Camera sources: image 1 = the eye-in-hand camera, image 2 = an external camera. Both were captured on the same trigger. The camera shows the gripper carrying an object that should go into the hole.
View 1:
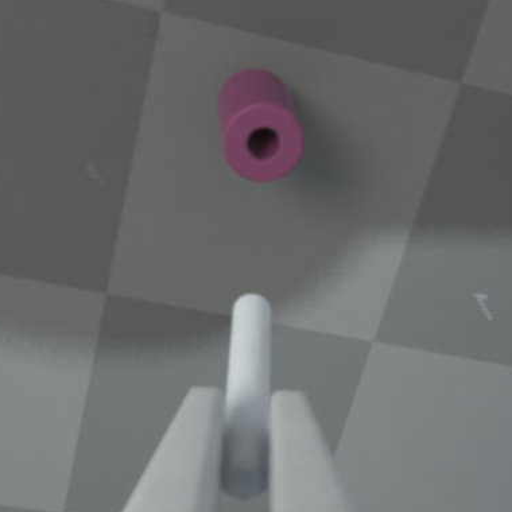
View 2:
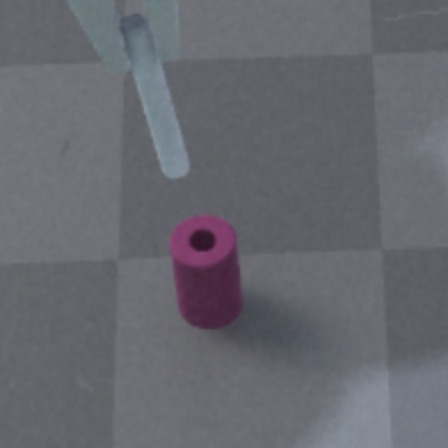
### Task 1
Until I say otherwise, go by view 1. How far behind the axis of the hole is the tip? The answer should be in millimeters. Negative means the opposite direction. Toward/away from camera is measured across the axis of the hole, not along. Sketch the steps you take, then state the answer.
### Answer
View 1: tip at (252, 308), hole at (264, 144)
View 2: tip at (176, 170), hole at (202, 239)
Let g be the gap along the axis, d the offset away from view 1's camera, and s the offset to the right in view 1
s ≈ -5.6 mm
In view 1 it looks 17.7 mm out along the axis: 0.33 g + 0.94 d + 0.05 s = 17.7
In view 2 it looks 11.3 mm out along the axis: 0.62 g - 0.75 d + 0.25 s = 11.3
Solving: g = 30.6 mm, d = 8.4 mm
Final answer: 8.4
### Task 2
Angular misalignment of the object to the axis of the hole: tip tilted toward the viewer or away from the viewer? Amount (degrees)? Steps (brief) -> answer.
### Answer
Tip at (252, 308)
30 mm back along its center line: (245, 458)
If it were straight, that would be at (277, 463)
The difference has a component of 10.8 px toward the viewer
At about 8.98 px/mm, that's 10.8 / 8.98 = 1.2 mm
Its rear end leans asin(1.2 / 30) = 2° that way, so its tip points away from the viewer
Final answer: 2° away
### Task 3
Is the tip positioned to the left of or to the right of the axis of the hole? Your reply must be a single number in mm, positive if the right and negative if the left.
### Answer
-5.6
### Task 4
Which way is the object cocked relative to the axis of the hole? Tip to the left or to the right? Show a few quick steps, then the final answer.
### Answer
Tip at (252, 308)
30 mm back along its center line: (245, 458)
If it were straight, that would be at (277, 463)
The difference has a component of 30.0 px to the left
At about 11.09 px/mm, that's 30.0 / 11.09 = 2.7 mm
Its rear end leans asin(2.7 / 30) = 5° that way, so its tip points to the right
Final answer: Right
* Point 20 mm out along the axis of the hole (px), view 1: (278, 199)
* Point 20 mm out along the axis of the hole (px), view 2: (193, 164)
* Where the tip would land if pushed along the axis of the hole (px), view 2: (192, 287)
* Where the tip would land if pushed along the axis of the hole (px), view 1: (235, 207)
